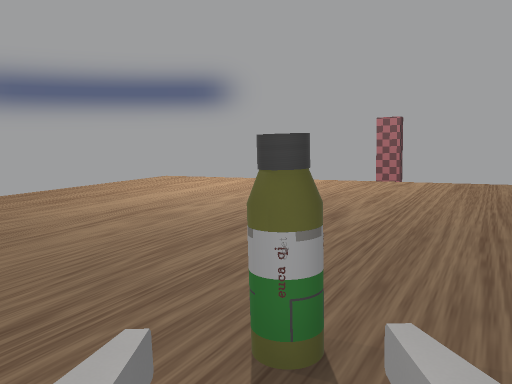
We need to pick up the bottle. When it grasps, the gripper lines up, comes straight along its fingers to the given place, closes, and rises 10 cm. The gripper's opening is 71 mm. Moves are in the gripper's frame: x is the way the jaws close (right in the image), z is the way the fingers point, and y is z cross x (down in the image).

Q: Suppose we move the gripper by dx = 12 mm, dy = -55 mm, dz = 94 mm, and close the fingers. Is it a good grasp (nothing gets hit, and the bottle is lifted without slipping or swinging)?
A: Yes.

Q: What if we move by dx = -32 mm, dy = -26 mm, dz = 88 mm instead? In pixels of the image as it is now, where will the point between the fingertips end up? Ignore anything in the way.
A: (202, 214)

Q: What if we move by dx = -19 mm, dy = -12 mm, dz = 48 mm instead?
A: (219, 263)

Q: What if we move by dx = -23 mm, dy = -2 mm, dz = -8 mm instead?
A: (188, 358)

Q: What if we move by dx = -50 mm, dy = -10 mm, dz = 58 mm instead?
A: (154, 263)
